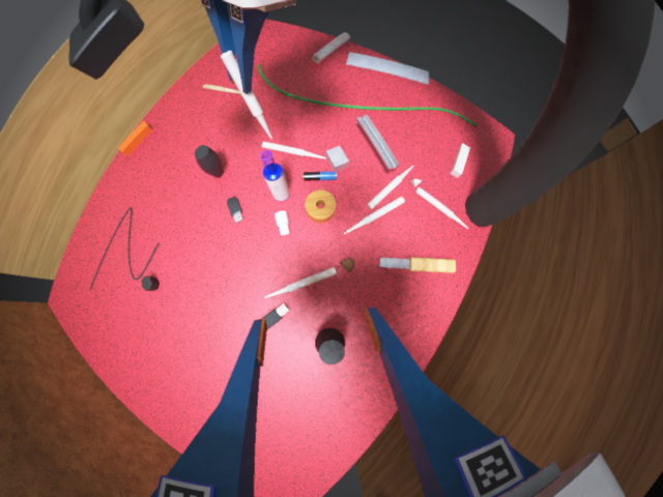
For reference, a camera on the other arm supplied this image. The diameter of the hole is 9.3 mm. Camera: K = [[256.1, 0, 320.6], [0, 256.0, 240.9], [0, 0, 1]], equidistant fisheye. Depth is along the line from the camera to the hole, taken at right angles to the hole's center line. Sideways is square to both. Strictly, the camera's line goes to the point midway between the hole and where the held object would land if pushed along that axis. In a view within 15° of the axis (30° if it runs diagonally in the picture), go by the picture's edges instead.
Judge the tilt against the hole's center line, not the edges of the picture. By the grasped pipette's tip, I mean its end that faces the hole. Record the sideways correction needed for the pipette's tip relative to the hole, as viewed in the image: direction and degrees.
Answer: Left, 8°

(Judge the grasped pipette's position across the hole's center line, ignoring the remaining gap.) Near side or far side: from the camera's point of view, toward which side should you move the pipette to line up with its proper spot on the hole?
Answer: Near side

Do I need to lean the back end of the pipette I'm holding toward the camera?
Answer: Yes.

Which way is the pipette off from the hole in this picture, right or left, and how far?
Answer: Right, 11.7 mm

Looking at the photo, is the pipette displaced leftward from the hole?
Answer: No

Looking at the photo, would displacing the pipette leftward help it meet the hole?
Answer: Yes
